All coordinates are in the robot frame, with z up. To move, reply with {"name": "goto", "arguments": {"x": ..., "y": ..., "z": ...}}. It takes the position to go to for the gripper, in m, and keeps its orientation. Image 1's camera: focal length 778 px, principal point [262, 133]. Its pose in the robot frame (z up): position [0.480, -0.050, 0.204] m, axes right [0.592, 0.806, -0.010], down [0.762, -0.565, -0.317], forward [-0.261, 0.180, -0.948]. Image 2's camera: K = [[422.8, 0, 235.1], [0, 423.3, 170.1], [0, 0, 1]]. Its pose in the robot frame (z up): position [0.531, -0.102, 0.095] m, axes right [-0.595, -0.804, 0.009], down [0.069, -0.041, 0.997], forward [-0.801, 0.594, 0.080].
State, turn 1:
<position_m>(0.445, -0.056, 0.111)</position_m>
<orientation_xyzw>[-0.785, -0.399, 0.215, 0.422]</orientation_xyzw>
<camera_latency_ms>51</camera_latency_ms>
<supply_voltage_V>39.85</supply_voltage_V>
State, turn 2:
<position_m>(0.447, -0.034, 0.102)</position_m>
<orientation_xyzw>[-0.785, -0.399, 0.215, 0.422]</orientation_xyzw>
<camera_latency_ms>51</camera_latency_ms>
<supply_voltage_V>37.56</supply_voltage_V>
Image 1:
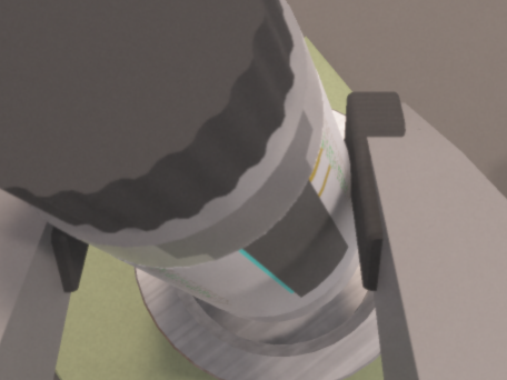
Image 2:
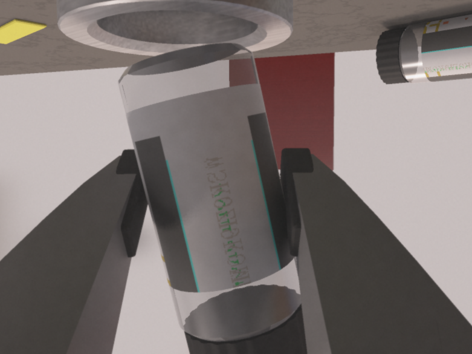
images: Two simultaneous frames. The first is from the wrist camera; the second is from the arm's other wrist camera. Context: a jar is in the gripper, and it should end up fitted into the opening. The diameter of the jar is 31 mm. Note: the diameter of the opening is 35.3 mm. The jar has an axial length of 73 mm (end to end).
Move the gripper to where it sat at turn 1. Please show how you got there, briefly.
Now at (0.447, -0.034, 0.102)
Move by (-0.002, -0.022, 0.009)
x: 0.447 - 0.002 = 0.445
y: -0.034 - 0.022 = -0.056
z: 0.102 + 0.009 = 0.111
So: {"name": "goto", "arguments": {"x": 0.445, "y": -0.056, "z": 0.111}}
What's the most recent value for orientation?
[-0.785, -0.399, 0.215, 0.422]
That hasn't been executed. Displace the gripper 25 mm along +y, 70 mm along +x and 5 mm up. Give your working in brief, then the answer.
Now at (0.447, -0.034, 0.102)
Move by (0.070, 0.025, 0.005)
x: 0.447 + 0.070 = 0.517
y: -0.034 + 0.025 = -0.009
z: 0.102 + 0.005 = 0.107
So: {"name": "goto", "arguments": {"x": 0.517, "y": -0.009, "z": 0.107}}
